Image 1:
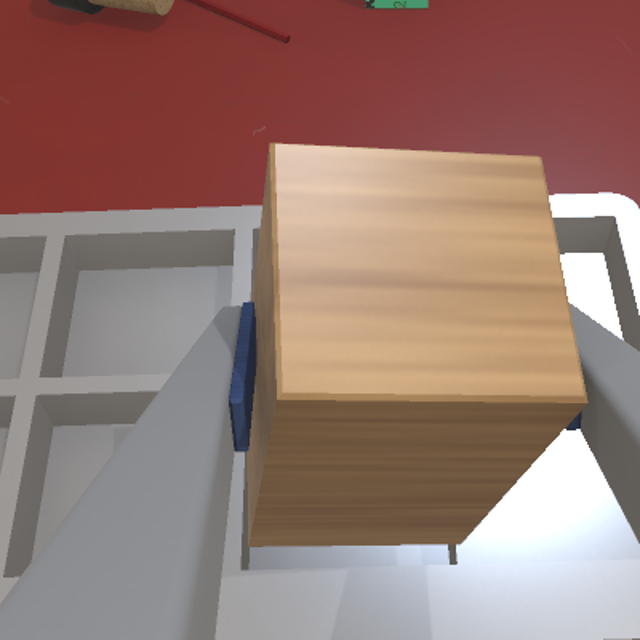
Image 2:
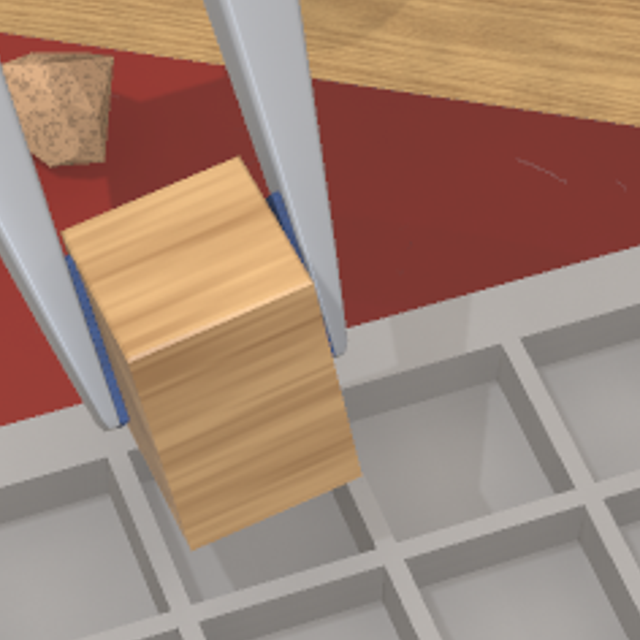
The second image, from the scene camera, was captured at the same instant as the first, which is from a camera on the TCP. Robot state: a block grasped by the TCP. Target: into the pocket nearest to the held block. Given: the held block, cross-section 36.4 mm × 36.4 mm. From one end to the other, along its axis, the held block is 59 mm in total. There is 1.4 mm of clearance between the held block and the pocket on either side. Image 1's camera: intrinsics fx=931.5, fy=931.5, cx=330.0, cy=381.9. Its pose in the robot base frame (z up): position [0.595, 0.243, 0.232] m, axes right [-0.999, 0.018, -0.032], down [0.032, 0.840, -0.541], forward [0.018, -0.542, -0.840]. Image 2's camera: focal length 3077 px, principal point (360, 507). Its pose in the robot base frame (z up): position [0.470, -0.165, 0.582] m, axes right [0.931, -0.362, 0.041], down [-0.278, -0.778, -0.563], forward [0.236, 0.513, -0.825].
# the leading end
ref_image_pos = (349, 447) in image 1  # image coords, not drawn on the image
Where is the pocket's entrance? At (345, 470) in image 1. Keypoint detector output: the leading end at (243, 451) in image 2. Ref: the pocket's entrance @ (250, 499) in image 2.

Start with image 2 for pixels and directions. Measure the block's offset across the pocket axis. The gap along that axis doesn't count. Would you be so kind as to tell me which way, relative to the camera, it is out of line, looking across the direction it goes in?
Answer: Away from the camera

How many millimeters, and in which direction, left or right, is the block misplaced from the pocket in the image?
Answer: 1.7 mm, left

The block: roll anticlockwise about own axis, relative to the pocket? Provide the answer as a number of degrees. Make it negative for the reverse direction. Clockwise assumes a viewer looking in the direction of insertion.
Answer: +2

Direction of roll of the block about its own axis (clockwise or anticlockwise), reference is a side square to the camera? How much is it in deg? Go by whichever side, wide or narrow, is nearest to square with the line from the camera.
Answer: Anticlockwise, 9°

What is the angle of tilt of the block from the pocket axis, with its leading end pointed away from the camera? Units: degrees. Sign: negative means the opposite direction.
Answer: -3

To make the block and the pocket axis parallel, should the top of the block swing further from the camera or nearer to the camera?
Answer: Nearer

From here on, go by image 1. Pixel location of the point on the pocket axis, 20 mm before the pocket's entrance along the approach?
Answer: (343, 417)

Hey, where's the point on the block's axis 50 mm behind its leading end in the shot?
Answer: (407, 301)

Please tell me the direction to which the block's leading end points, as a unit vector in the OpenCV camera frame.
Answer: [-0.13, 0.44, 0.89]

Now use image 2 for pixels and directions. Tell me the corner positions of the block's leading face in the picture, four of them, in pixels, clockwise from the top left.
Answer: (130, 425), (290, 356), (359, 477), (193, 549)

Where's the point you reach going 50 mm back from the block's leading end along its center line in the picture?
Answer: (193, 286)

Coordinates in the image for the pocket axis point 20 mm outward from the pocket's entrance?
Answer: (251, 441)

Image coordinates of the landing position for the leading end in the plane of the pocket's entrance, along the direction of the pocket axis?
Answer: (242, 491)

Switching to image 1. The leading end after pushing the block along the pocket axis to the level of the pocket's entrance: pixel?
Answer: (350, 482)

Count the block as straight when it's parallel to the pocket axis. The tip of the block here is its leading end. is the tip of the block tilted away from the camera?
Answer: yes

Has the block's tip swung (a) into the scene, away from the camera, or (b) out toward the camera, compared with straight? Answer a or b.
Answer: a
